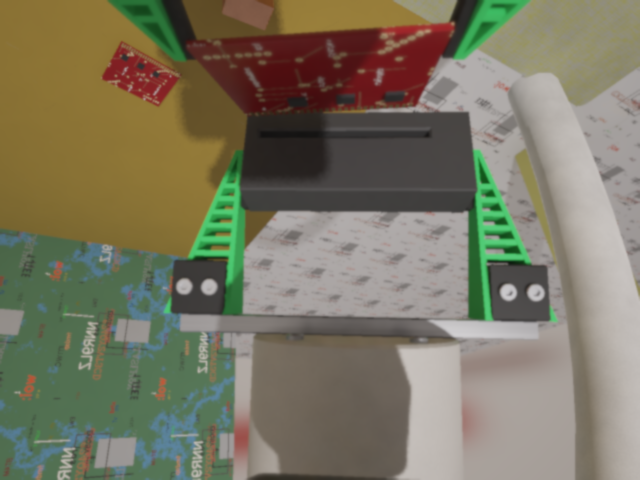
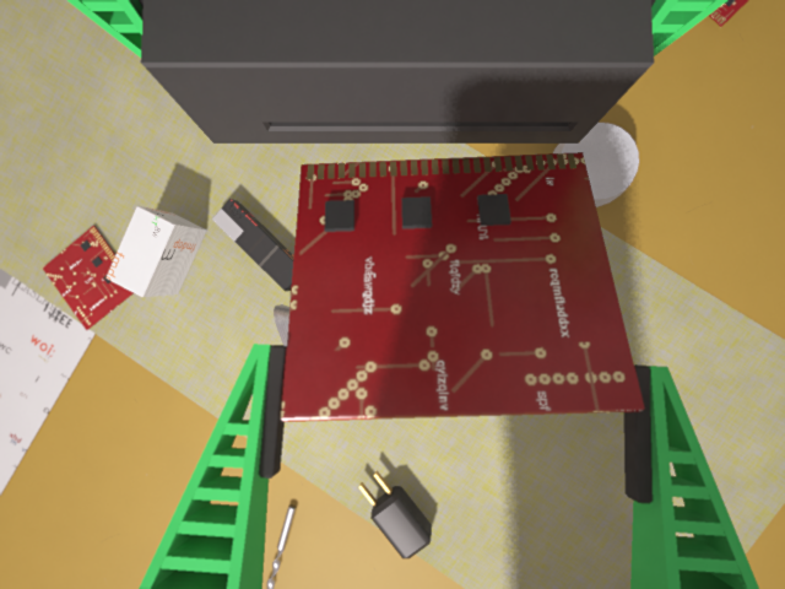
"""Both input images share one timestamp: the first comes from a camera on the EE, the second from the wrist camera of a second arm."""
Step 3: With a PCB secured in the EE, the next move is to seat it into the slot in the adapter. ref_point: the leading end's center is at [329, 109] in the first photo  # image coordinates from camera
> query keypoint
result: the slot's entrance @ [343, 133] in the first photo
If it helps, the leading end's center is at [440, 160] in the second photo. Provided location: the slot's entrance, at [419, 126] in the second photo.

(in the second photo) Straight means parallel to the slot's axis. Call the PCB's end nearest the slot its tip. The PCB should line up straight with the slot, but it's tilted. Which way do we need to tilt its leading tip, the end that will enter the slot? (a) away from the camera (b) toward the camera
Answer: b

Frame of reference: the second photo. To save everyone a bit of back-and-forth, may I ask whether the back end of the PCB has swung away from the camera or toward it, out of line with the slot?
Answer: Toward

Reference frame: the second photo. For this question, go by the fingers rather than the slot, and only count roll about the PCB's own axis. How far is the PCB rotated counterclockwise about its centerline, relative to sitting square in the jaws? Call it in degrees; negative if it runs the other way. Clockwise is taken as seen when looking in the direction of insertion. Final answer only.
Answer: 1

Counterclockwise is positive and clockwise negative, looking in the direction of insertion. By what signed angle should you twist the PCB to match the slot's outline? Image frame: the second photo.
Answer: -2°

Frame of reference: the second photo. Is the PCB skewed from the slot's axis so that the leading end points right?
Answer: No

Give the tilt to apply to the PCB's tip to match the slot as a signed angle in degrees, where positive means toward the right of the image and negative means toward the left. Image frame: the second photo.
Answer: +3°

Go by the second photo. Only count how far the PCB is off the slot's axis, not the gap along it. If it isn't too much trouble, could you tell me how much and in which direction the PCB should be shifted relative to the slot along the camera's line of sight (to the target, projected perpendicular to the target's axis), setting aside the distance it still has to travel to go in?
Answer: 6.3 mm toward the camera
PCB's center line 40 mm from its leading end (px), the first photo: [320, 55]
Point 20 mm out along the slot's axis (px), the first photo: [343, 91]
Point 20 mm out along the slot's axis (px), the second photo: [420, 233]
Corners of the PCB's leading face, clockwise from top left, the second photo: [304, 163], [578, 151], [576, 157], [306, 168]
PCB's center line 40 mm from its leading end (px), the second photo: [455, 355]
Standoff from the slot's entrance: 4.2 mm
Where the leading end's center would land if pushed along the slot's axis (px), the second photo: [440, 139]
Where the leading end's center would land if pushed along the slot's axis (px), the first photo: [330, 117]

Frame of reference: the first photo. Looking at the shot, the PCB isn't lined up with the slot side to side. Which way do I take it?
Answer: Right

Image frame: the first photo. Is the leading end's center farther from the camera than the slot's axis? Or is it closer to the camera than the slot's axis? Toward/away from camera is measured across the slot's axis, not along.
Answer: Farther

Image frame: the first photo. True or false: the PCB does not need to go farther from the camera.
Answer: True
